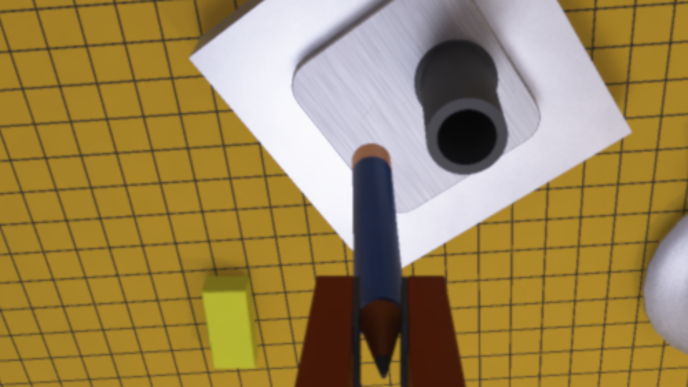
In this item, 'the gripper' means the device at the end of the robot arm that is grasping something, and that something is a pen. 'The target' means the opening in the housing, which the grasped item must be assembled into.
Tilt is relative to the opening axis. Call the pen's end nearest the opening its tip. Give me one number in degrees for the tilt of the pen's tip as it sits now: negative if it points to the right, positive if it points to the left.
+2°

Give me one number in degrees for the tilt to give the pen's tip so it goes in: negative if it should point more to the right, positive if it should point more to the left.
-2°

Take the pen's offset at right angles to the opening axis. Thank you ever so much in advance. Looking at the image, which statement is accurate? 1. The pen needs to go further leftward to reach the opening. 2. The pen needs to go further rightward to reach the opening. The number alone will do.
2

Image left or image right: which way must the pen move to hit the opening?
Image right

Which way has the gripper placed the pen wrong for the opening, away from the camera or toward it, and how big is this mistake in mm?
Toward the camera, 7.5 mm.

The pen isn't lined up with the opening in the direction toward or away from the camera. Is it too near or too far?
Too near
